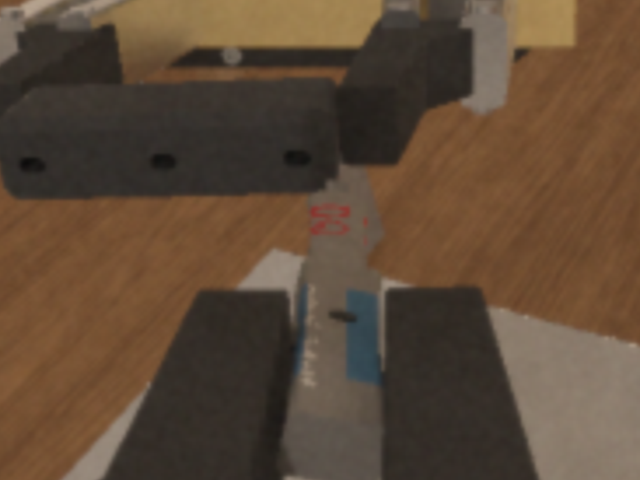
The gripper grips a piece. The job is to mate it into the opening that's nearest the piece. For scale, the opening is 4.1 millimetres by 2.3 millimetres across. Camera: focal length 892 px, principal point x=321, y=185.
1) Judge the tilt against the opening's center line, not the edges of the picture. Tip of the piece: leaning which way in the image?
Left

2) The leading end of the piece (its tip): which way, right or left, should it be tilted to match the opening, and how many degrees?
Right, 3°

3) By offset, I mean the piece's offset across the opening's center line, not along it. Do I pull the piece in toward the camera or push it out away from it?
Push it out away from the camera, 1.7 mm.

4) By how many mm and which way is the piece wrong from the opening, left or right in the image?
6.4 mm right

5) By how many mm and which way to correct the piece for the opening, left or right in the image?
6.4 mm left

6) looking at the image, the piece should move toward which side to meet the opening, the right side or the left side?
the left side
